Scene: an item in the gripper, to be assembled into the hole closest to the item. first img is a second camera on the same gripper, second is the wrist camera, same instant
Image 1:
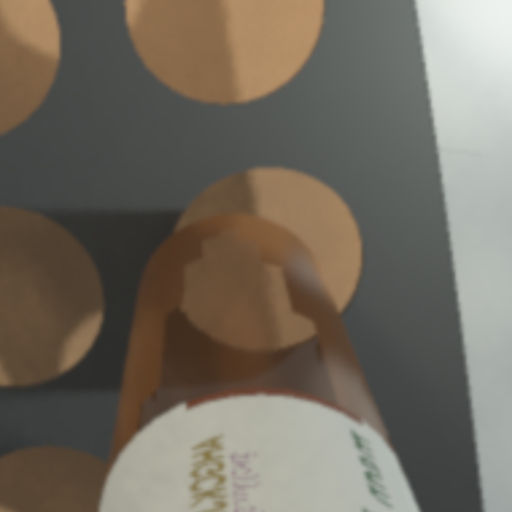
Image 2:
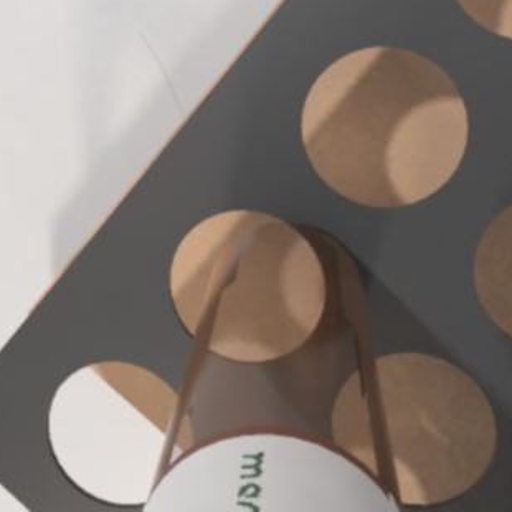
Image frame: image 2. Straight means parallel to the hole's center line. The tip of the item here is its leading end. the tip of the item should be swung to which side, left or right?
right
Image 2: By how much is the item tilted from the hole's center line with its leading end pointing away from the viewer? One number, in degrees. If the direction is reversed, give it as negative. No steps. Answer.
-1.0
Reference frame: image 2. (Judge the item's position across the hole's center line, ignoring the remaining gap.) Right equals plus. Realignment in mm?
-7 mm
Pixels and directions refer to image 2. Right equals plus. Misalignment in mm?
7 mm
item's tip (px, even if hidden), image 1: (233, 301)
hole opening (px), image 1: (266, 262)
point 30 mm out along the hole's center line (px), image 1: (295, 325)
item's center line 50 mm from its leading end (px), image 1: (248, 447)
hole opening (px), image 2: (245, 288)
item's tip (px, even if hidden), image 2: (285, 294)
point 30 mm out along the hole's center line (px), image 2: (222, 360)
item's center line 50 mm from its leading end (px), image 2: (277, 459)
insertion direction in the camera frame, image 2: [0.17, -0.07, 0.98]
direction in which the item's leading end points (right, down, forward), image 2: [0.13, -0.10, 0.99]
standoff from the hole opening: 2 mm
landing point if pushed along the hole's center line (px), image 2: (286, 291)
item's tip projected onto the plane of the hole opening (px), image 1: (232, 298)
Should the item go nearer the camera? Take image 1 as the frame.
Yes
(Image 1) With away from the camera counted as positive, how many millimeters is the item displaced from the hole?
3 mm
